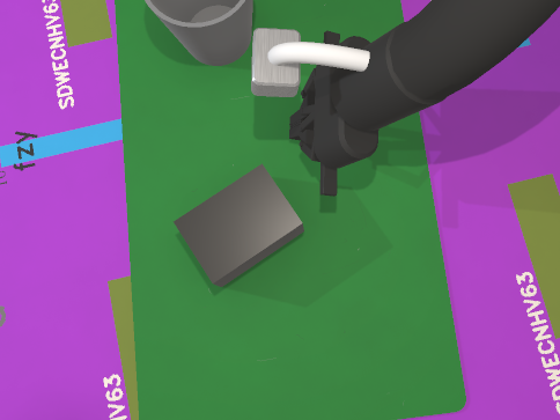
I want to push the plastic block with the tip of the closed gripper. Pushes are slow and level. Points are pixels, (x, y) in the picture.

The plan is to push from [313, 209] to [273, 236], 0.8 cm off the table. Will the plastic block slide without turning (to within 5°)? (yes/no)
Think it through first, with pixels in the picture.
In the picture, it goes mostly left.
The center of mass is at [241, 226].
The push's line passes below the center of mass.
Pushing left, below the center of mass, turns it clockwise.
Answer: no
